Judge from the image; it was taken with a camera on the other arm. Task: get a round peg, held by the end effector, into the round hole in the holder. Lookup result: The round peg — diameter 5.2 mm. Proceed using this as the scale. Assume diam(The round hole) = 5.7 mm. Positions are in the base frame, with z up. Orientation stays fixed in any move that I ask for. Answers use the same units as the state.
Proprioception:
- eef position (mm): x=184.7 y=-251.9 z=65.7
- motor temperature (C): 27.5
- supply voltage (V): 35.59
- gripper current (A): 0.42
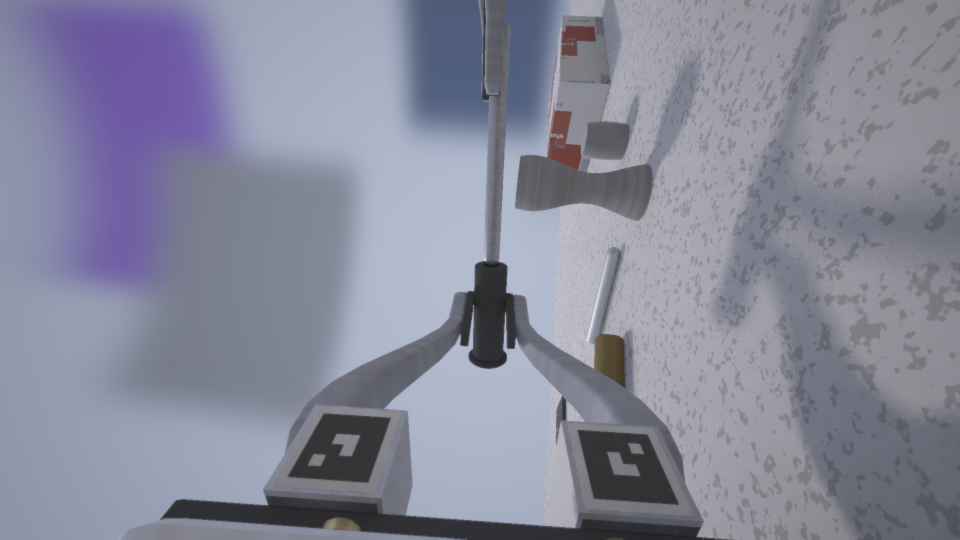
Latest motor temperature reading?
27.5 C
